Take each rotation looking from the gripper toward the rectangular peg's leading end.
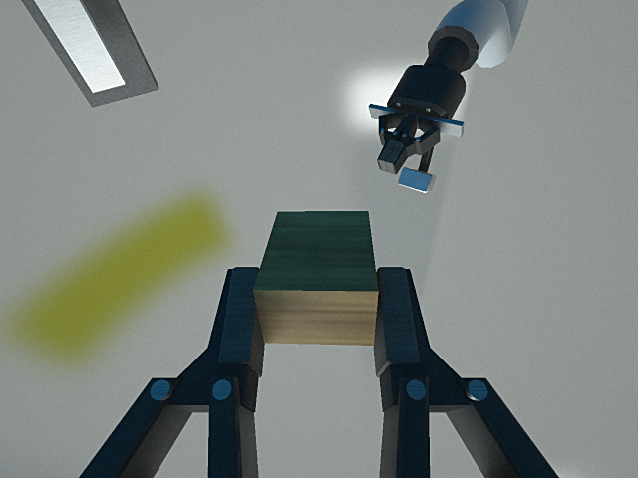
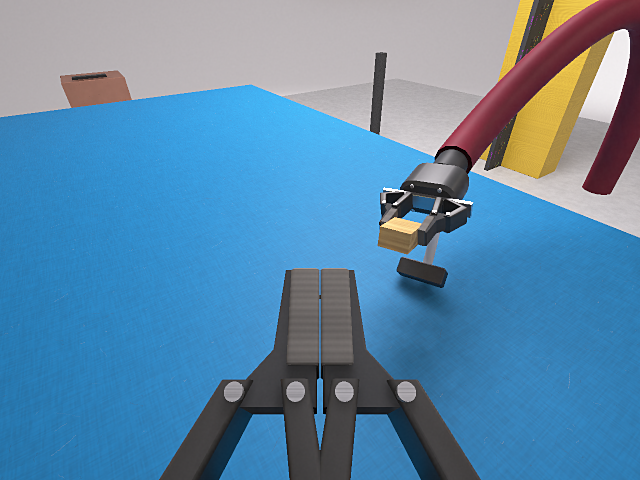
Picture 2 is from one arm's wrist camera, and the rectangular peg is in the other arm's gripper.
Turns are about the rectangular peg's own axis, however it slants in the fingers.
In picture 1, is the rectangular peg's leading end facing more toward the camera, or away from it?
Away
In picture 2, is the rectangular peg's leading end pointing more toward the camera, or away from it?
Toward
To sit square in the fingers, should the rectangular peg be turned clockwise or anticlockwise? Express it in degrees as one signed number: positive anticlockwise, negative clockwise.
-2.3
